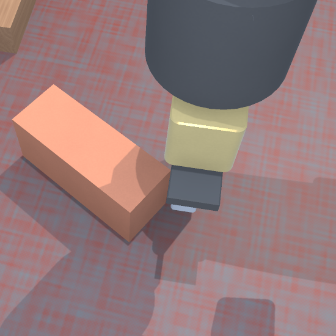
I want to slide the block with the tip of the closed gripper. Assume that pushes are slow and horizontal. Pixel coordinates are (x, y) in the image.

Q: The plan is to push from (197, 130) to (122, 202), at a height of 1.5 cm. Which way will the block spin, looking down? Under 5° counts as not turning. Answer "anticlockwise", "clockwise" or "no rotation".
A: clockwise
